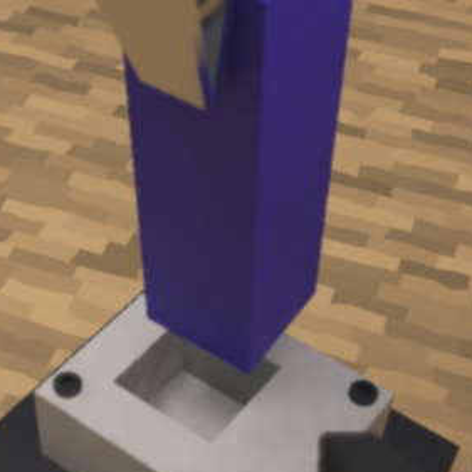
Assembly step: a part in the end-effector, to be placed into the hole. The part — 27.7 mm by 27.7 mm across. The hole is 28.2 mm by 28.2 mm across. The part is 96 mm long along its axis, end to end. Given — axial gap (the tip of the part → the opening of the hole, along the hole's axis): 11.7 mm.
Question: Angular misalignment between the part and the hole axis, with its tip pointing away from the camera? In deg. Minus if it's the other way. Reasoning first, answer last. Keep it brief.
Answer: If it were straight, the part would be seen about 44° from end-on
It's seen about 38° from end-on
Its tail end leans 44 - 38 = 6° nearer to the camera, so its tip points further from the camera
Answer: 6
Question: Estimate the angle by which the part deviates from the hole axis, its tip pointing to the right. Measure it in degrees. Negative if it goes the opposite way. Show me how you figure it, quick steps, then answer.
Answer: Tip at [231, 308]
50 mm back along its center line: [234, 144]
If it were straight, that would be at [250, 128]
The difference has a component of 13.9 px to the left
At about 5.27 px/mm, that's 13.9 / 5.27 = 2.6 mm
Its tail end leans asin(2.6 / 50) = 3° that way, so its tip points to the right
Answer: 3
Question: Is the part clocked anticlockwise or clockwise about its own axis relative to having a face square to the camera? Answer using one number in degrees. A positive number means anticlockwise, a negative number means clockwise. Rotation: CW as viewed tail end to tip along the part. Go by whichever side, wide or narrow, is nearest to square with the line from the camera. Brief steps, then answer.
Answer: Across its tip, its midline runs from [186, 284] to [278, 333]
Square to the camera, that would run from [176, 308] to [287, 309]
So it's rolled about 33° clockwise
Answer: -33
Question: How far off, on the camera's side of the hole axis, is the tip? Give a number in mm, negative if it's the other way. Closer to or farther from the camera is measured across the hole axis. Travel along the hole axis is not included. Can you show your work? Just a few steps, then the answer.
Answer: Tip at [231, 308], hole at [197, 374]
Gap along the axis ≈ 11.7 mm
Pushed straight in, it lands at [228, 342]
Its miss has a component of 34.1 px further from the camera
Scale that way ≈ 3.22 px/mm
Offset = 34.1 / 3.22 = 10.6 mm
Answer: -10.6
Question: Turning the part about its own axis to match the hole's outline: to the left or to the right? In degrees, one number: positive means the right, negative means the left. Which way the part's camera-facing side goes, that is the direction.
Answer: -2
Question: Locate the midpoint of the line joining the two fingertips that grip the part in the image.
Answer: [242, 26]
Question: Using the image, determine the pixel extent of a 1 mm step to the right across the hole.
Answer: 4.3
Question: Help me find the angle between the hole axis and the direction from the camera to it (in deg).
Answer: 40 degrees
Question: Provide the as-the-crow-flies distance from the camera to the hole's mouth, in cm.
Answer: 24.0 cm
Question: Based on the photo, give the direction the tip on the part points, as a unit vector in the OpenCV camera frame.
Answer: [0.05, 0.54, 0.84]
